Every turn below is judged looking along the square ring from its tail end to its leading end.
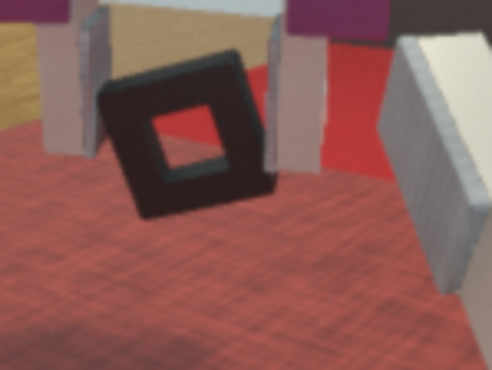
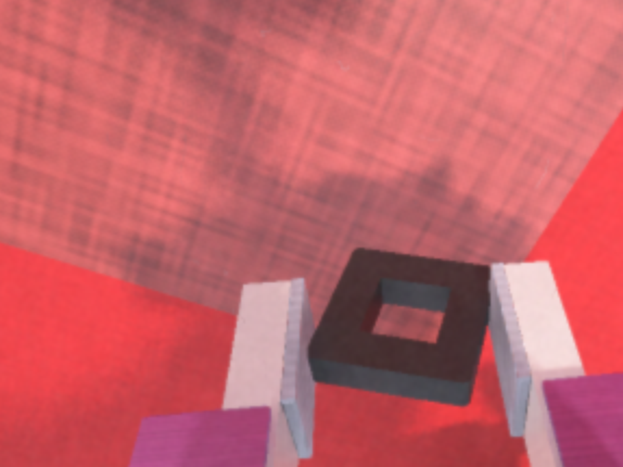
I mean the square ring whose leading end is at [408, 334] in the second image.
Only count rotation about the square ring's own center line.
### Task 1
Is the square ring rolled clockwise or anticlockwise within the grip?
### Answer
clockwise
